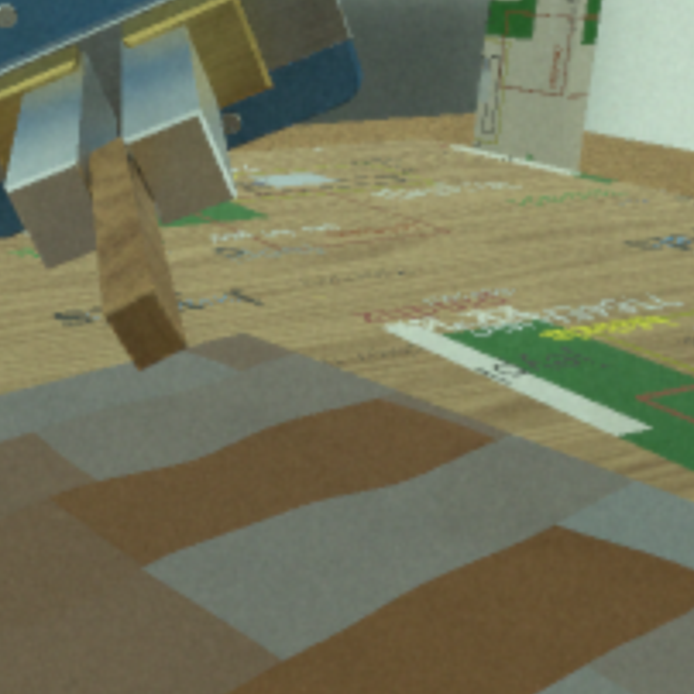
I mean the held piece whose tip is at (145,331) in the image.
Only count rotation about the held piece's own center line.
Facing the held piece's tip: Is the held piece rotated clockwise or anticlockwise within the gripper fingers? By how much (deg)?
anticlockwise, 6 degrees
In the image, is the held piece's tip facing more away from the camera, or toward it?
toward
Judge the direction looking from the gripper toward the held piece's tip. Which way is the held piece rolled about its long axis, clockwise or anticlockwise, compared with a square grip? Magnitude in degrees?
clockwise, 6 degrees
